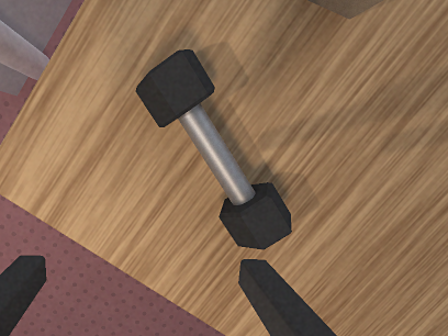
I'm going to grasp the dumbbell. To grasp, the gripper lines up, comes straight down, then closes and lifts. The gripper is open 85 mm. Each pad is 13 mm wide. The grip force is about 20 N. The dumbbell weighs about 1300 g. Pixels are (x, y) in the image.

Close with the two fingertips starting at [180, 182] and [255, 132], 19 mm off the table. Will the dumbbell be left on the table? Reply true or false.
false
